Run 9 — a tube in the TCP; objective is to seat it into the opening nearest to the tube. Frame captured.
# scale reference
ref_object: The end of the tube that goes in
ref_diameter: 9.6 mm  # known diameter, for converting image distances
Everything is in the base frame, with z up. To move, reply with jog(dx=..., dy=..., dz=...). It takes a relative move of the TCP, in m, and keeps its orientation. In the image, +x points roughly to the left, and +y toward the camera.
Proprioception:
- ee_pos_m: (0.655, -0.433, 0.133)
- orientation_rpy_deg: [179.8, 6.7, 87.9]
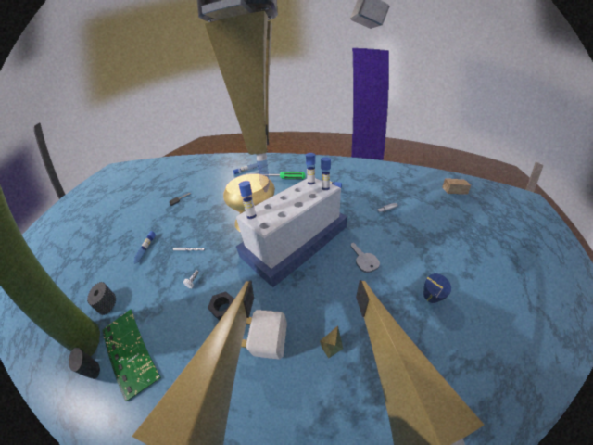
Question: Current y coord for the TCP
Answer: -0.433
